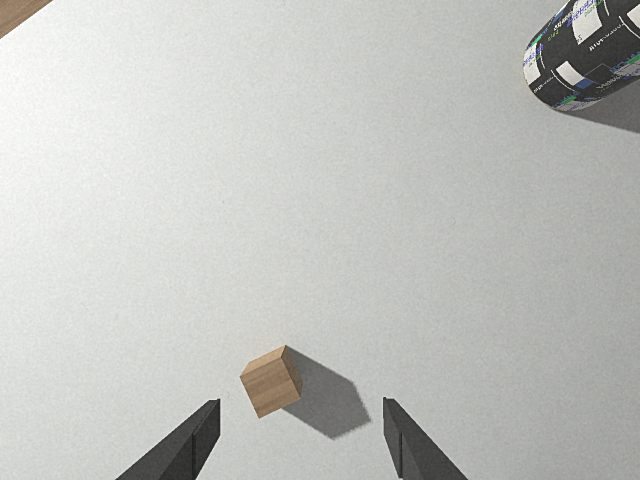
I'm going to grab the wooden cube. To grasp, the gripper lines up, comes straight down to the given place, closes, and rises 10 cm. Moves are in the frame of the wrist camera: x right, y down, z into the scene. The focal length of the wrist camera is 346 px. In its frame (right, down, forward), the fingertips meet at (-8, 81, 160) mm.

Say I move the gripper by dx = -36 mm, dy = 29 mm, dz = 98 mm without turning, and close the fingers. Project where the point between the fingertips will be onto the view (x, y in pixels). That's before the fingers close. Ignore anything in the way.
(260, 387)

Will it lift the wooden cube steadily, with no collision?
Yes.

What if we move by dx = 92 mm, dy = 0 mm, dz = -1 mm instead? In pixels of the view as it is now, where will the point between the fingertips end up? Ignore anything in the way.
(502, 416)

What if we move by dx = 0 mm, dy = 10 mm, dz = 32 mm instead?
(304, 403)
